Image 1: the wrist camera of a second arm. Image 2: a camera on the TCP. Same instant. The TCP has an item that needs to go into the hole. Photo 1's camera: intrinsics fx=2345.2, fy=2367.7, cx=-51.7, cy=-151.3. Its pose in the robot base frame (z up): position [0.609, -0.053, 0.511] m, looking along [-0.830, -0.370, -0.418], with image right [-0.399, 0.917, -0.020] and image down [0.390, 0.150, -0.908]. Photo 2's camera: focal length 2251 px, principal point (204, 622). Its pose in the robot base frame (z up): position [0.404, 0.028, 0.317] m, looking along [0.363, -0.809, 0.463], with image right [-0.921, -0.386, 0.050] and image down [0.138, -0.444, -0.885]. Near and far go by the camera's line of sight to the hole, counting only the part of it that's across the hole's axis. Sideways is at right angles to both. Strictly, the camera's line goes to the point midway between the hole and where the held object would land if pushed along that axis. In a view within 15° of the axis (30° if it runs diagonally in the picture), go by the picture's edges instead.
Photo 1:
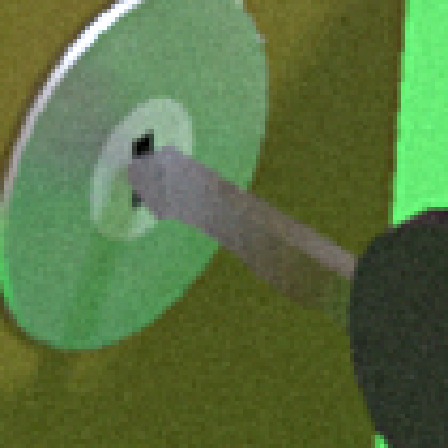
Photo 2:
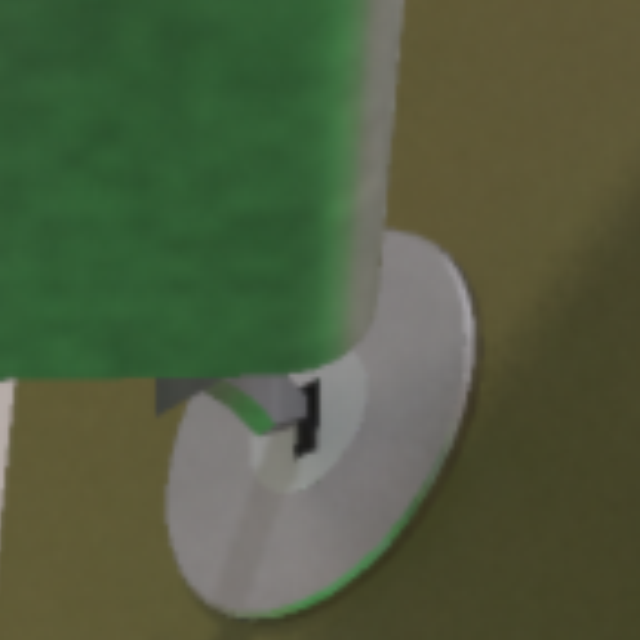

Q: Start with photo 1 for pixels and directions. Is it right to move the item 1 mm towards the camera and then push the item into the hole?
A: Not yet. That move goes the wrong way. Tilt the item's rear end 3 degrees up in the image and 4 degrees away from the camera, pivoting on its tip. Turn it 5 degrees clockwise, as seen from its rear end. Move the item 1 mm away from the camera. Then push it straight in.
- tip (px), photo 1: (137, 166)
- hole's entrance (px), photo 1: (142, 169)
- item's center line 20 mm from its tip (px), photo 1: (318, 280)
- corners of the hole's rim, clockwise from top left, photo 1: (132, 140), (153, 128), (152, 197), (131, 209)
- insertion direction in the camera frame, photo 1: [-0.68, -0.29, 0.67]
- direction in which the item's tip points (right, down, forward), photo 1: [-0.61, -0.32, 0.72]
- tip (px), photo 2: (297, 413)
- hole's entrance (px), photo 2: (307, 418)
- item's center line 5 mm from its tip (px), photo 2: (245, 388)
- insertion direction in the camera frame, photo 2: [0.72, 0.35, 0.60]
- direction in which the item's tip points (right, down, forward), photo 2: [0.78, 0.32, 0.53]
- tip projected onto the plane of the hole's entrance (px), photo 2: (299, 414)
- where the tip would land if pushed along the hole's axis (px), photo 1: (135, 165)

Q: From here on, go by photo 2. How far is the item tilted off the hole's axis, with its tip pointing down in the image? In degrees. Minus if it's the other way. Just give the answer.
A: -4

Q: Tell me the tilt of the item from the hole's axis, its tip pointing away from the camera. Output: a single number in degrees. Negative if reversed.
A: -4
